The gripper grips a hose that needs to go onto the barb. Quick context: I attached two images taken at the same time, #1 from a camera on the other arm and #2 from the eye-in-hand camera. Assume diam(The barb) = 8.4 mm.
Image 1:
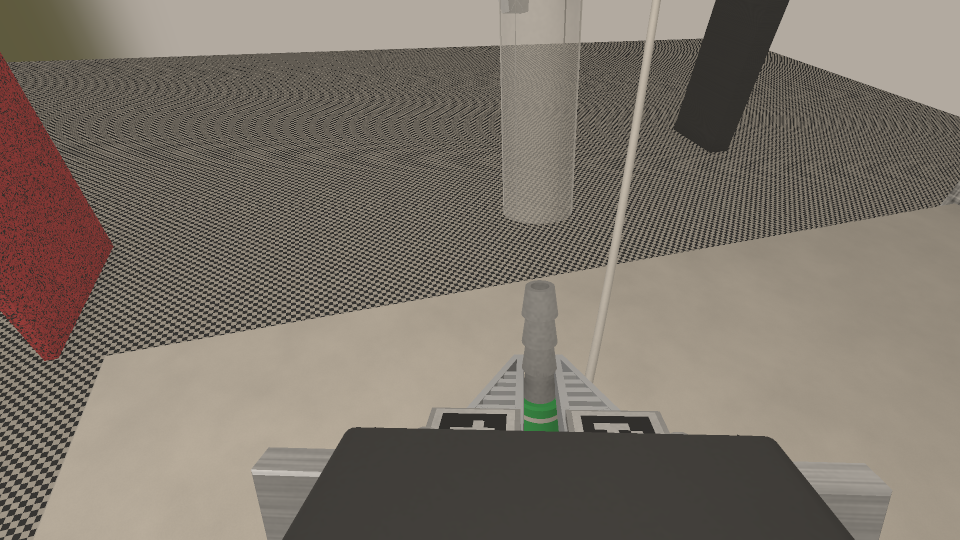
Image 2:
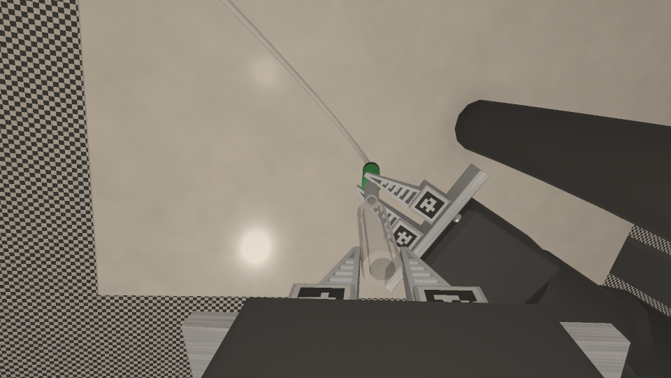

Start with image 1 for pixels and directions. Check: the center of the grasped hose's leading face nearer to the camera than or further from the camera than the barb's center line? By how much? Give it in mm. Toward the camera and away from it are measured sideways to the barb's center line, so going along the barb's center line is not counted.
0.5 mm nearer
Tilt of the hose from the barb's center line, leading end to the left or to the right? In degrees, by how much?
0°
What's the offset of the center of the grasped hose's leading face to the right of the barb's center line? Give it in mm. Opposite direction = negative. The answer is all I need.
-0.7
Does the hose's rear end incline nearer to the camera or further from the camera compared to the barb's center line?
Nearer
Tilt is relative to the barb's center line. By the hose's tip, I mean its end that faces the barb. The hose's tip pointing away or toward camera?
away
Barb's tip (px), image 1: (540,286)
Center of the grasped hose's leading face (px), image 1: (537,212)
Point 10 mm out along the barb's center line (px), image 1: (540,243)
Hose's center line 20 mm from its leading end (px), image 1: (538,111)
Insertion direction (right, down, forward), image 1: [0.04, 0.93, 0.38]
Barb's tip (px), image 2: (371,200)
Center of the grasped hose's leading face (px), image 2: (371,213)
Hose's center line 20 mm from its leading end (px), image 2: (375,231)
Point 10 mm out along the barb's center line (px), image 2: (371,206)
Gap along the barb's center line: 17.0 mm
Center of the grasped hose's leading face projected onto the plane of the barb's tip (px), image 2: (371,201)
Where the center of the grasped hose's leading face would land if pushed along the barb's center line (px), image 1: (536,286)
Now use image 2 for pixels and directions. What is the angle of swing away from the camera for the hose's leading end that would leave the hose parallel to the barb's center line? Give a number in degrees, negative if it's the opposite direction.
2
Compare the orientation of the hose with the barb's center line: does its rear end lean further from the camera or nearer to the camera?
Further
